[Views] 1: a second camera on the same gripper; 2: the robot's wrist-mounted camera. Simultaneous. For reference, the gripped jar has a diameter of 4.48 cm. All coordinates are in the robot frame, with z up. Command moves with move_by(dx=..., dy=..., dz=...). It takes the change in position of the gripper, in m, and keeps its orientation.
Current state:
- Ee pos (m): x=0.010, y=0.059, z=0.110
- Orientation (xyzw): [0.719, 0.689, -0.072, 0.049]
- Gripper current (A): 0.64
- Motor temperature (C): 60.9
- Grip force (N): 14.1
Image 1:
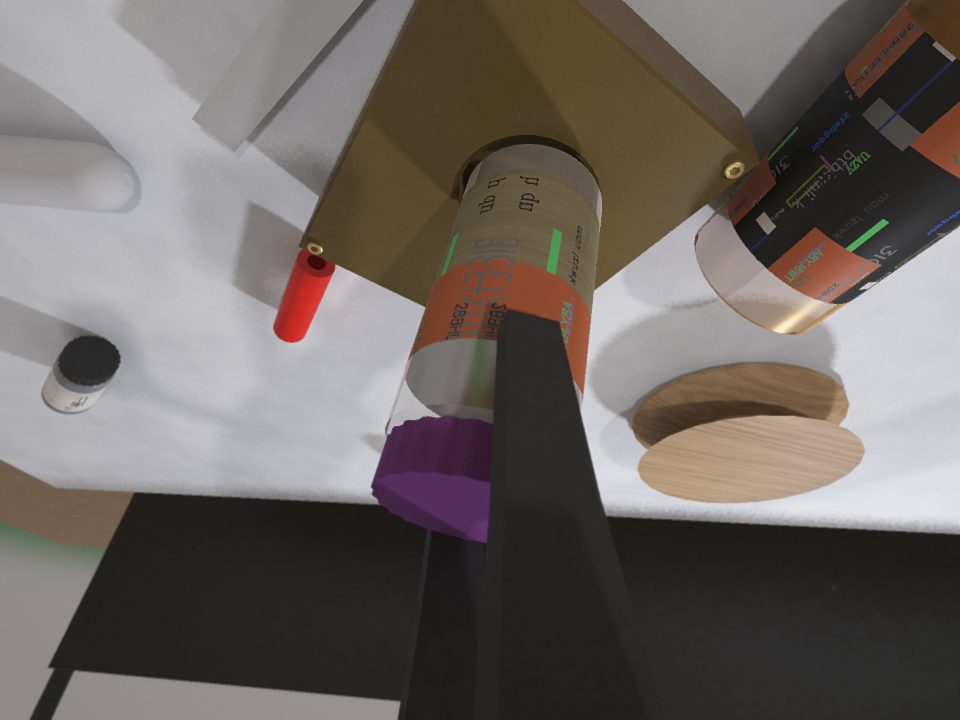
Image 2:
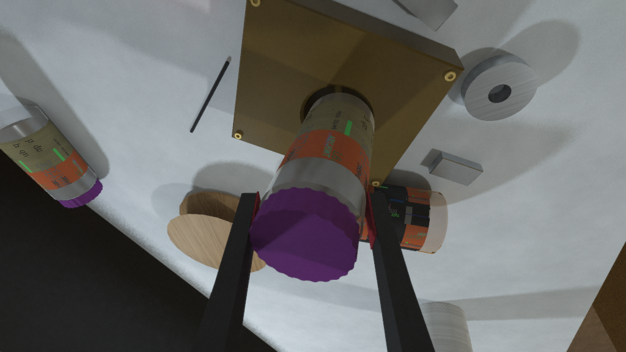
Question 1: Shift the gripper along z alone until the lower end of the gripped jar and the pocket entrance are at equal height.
move_by(dx=0.000, dy=0.000, dz=-0.002)
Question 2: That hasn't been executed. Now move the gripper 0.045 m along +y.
move_by(dx=0.000, dy=0.045, dz=0.000)
